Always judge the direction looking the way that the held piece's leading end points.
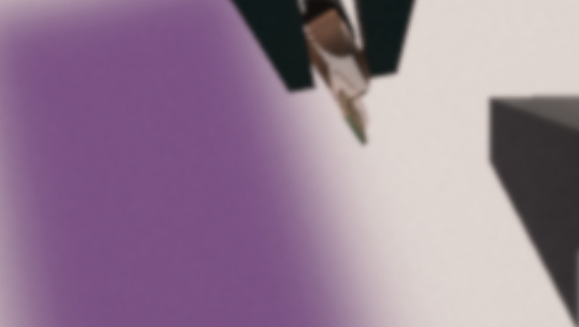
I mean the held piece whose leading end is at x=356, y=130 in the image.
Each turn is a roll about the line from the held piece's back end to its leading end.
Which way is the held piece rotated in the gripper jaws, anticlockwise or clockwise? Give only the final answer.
Clockwise
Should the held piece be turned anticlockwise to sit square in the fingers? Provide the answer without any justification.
Yes
